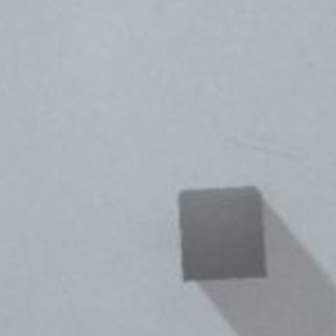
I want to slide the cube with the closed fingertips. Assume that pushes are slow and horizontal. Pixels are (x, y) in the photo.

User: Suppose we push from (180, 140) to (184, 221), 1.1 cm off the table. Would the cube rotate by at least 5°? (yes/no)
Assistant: yes
